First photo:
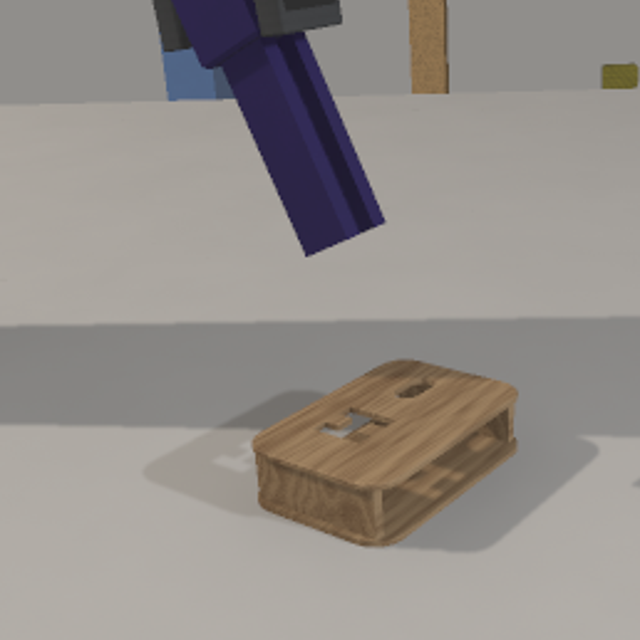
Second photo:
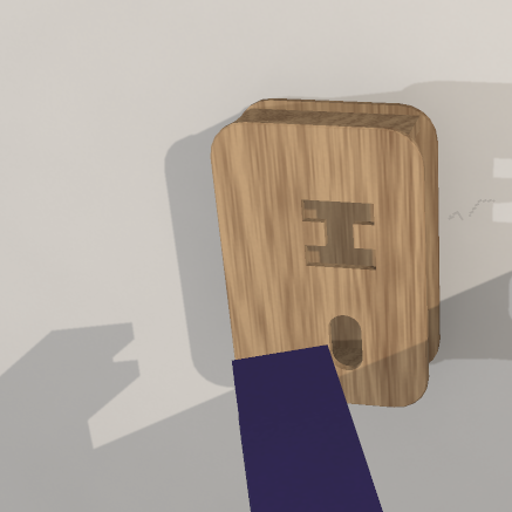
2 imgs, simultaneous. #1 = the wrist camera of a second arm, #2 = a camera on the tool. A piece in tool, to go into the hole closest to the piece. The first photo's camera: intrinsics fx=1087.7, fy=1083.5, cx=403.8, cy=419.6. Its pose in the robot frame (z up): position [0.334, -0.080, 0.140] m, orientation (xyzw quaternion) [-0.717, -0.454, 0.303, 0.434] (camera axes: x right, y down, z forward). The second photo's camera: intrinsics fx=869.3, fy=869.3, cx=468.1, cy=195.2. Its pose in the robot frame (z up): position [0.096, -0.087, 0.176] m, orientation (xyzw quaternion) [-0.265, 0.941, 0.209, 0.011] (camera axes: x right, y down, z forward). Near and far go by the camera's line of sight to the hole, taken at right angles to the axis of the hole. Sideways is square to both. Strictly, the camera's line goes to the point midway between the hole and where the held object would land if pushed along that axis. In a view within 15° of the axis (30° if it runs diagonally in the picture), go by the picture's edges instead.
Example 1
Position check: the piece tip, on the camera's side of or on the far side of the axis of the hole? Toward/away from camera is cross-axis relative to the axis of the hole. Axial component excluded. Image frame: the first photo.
Far side
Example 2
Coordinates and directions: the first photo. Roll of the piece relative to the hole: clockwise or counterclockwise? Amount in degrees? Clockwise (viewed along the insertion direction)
0.0 degrees
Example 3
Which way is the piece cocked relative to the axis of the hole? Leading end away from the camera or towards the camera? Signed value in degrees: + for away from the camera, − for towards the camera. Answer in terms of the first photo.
-16.3
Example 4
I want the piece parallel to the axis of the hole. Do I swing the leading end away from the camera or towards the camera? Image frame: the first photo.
Away
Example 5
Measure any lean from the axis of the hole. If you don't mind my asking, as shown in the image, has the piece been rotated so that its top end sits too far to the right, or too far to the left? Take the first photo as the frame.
Its top end sits 20.0° too far to the left.
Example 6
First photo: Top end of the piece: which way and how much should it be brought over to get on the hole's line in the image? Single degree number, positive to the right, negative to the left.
20.0°
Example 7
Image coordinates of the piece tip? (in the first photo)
x=346, y=240
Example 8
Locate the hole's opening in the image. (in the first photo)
x=354, y=424
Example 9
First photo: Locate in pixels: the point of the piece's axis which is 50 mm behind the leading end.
x=259, y=42
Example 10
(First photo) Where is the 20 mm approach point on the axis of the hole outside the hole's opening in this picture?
x=349, y=352
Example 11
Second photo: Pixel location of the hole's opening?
x=339, y=235
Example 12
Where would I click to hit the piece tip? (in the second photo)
x=284, y=392
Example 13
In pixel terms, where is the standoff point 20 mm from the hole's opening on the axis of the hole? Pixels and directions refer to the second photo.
x=310, y=281
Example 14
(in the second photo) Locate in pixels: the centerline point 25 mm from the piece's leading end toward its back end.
x=306, y=494
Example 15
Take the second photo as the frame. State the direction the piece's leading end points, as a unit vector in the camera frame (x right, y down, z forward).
[-0.31, -0.35, 0.88]
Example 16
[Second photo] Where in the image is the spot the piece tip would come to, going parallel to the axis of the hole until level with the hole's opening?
x=356, y=260
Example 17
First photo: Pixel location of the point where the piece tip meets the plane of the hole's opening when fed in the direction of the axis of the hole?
x=357, y=413
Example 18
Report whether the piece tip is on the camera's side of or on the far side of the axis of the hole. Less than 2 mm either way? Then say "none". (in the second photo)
Far side
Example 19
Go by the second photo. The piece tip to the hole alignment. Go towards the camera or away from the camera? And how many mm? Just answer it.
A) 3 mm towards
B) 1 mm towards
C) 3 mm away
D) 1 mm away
A
